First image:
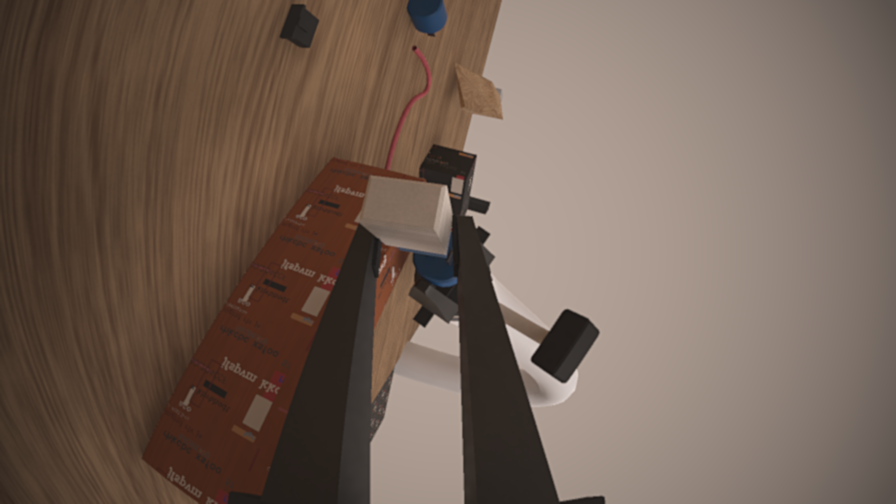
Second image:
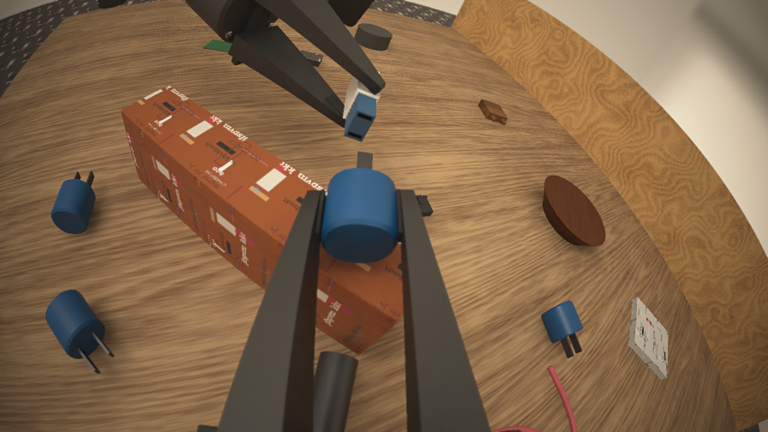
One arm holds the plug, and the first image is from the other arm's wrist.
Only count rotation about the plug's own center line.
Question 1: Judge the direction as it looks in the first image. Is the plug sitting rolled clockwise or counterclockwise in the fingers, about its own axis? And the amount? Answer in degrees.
Counterclockwise, 12.0 degrees
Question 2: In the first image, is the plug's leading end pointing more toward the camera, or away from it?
Toward
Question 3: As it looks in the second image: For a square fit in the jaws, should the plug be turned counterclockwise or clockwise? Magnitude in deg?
Counterclockwise, 12.0 degrees
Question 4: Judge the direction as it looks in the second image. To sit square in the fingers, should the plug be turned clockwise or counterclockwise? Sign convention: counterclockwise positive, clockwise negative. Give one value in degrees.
12.0
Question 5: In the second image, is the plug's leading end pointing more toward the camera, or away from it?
Away
